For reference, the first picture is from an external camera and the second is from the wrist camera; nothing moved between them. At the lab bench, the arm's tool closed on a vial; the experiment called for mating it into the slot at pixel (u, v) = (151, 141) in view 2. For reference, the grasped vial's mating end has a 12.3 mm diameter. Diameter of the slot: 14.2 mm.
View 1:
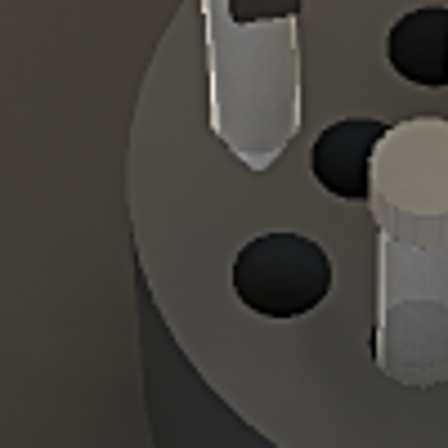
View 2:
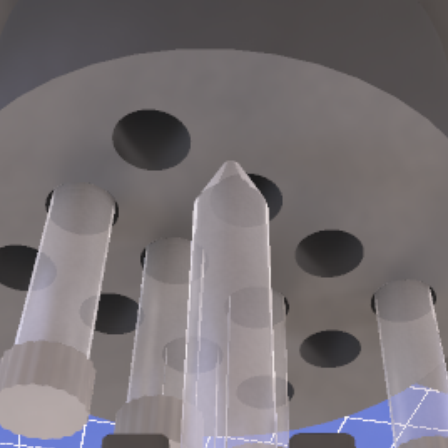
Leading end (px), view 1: (258, 161)
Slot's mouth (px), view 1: (281, 274)
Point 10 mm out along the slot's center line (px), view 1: (281, 237)
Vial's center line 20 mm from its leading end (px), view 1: (254, 81)
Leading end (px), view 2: (231, 167)
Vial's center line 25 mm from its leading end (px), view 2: (230, 272)
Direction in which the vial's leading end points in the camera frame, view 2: [-0.02, -0.67, 0.74]
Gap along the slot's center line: 7.8 mm
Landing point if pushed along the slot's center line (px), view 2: (232, 139)
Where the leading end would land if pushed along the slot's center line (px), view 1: (259, 190)

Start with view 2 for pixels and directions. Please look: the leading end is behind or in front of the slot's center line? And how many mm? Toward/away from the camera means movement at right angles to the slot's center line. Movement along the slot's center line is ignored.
In front, 2.0 mm

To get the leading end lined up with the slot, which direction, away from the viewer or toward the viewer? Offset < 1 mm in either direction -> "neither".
Away

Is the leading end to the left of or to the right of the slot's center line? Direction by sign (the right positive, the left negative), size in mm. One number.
14.4

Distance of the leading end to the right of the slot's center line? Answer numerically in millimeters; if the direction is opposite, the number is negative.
14.4

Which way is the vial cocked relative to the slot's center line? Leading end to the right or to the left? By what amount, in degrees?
Left, 1°

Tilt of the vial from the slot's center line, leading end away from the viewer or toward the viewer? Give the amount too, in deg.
Away, 1°
